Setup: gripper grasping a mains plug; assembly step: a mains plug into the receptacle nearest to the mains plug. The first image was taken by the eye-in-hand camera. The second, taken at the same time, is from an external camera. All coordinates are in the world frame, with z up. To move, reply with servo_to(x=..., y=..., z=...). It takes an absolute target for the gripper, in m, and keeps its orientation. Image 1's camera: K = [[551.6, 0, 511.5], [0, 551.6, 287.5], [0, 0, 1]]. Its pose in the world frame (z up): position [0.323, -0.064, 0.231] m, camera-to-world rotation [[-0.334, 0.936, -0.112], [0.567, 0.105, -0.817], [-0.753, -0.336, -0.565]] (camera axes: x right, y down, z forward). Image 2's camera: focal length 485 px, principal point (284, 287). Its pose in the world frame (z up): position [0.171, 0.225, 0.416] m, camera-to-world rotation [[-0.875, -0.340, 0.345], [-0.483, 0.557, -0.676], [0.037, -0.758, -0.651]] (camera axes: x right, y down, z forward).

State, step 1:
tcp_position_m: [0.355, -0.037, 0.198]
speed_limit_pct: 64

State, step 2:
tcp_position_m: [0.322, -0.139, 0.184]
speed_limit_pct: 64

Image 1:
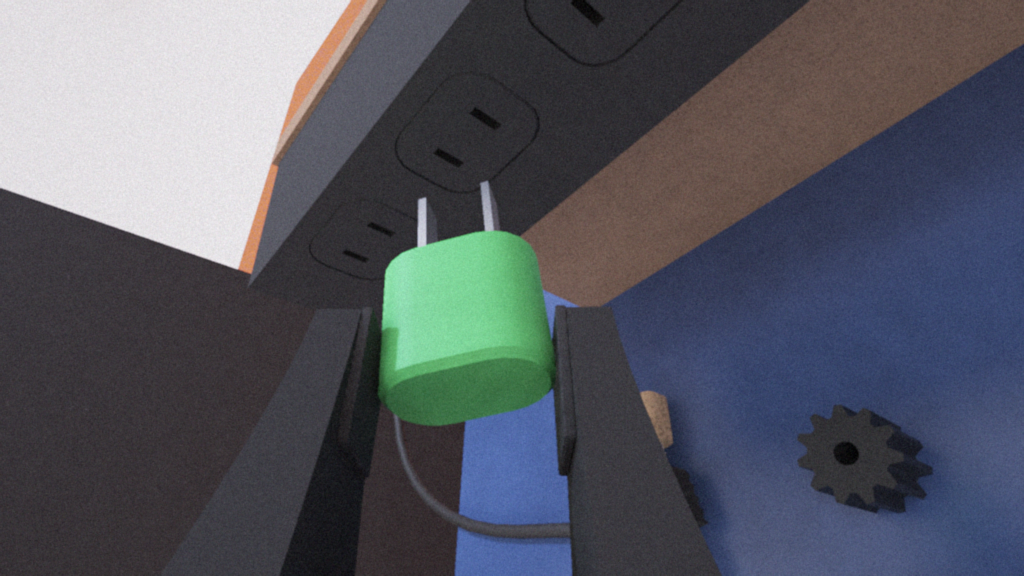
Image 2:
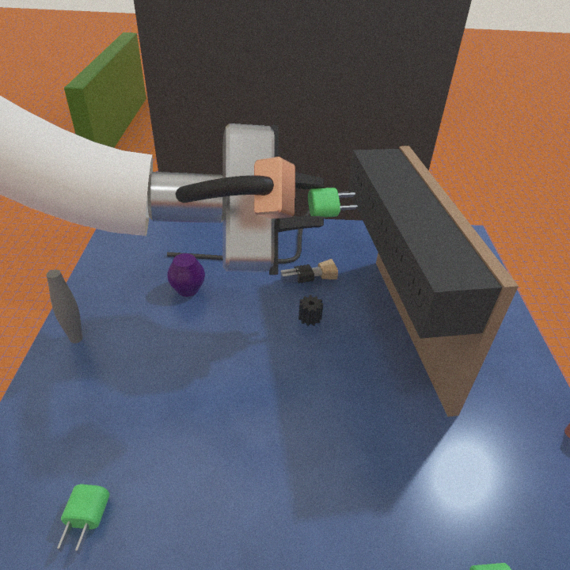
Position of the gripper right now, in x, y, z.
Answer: [0.322, -0.139, 0.184]
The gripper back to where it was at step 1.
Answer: servo_to(x=0.355, y=-0.037, z=0.198)
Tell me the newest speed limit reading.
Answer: 64%
